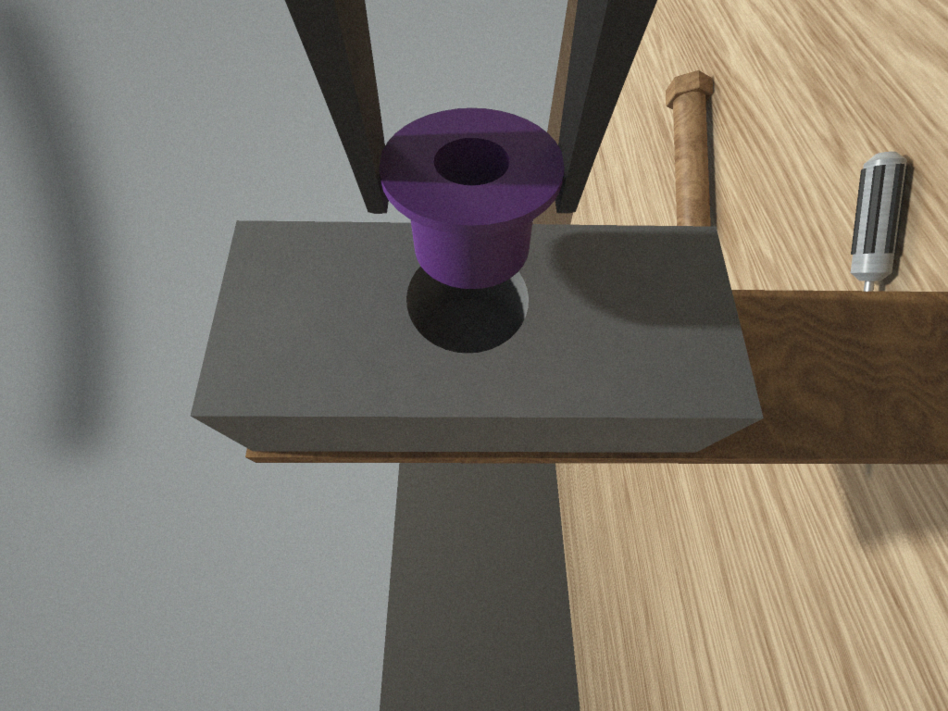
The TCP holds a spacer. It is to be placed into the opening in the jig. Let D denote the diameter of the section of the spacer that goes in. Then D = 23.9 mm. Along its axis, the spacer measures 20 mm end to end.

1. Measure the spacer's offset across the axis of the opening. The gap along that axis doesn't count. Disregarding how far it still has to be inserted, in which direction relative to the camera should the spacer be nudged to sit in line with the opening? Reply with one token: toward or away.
toward
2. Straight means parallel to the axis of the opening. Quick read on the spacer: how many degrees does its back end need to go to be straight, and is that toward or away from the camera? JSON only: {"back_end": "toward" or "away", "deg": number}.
{"back_end": "toward", "deg": 9}
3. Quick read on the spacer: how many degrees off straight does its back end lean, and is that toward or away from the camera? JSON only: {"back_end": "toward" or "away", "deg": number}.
{"back_end": "away", "deg": 9}
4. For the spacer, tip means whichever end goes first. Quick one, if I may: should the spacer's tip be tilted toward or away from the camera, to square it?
Away
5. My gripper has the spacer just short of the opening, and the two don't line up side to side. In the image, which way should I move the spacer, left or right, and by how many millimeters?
Left, 0.7 mm
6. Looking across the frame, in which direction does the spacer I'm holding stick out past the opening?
To the right.
